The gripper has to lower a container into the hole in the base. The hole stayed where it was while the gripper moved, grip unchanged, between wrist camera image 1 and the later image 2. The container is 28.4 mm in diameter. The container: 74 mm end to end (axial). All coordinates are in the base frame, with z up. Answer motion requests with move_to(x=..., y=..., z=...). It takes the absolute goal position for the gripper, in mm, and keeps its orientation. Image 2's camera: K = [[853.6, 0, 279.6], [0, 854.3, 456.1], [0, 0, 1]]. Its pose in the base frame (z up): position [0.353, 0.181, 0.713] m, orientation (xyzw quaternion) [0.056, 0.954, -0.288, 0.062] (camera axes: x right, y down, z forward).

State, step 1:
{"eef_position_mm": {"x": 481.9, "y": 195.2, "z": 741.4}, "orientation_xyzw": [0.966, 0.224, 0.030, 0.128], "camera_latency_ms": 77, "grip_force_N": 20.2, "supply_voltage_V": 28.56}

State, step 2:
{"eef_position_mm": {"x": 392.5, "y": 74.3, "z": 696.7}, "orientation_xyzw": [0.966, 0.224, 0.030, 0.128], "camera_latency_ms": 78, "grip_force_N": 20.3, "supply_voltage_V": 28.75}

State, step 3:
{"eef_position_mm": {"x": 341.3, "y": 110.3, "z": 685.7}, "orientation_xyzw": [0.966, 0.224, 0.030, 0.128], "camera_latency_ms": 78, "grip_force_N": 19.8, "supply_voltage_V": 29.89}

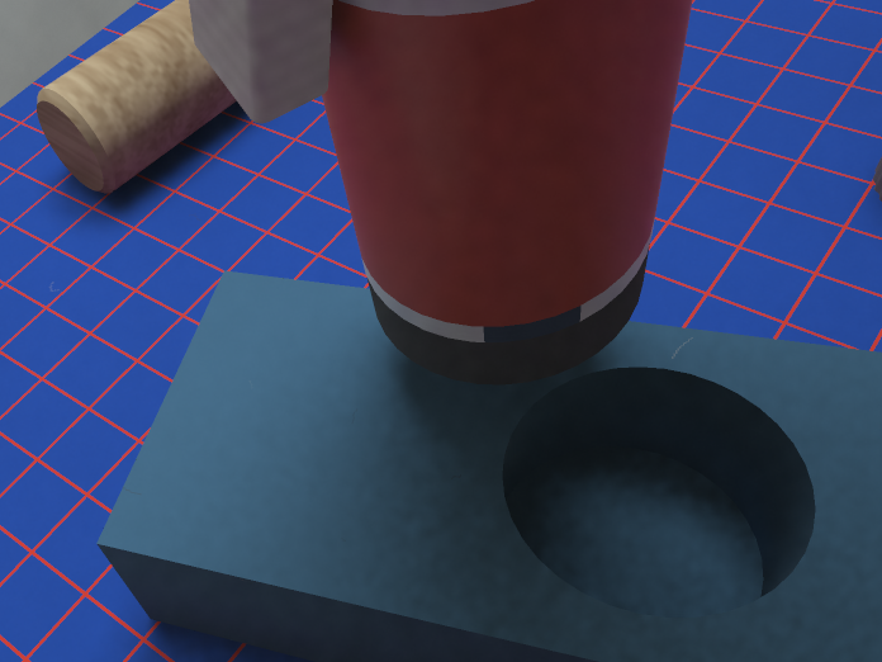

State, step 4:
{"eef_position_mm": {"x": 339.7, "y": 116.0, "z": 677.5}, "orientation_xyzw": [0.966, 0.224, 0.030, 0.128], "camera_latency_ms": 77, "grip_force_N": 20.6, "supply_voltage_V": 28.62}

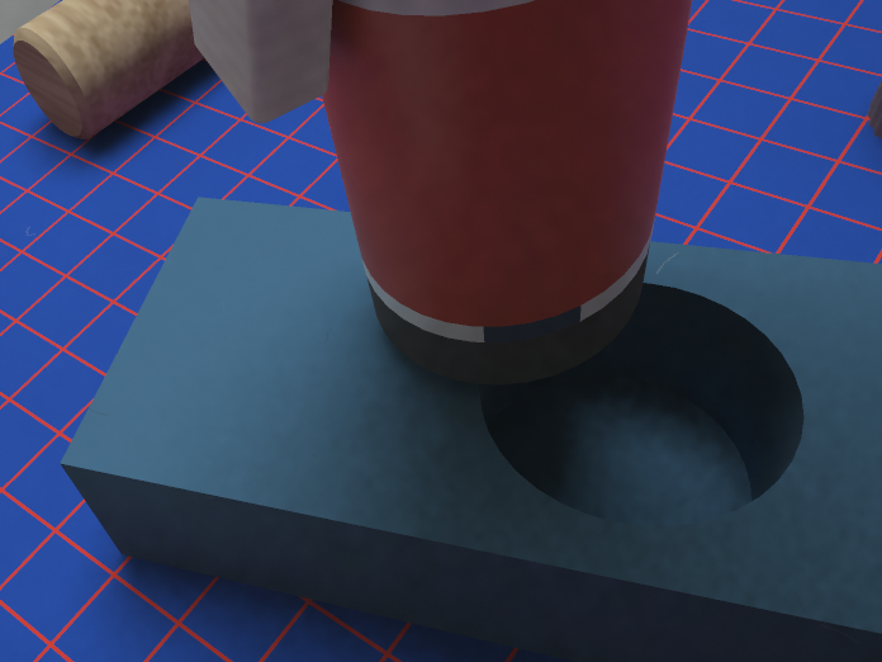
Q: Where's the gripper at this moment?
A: {"x": 339.7, "y": 116.0, "z": 677.5}
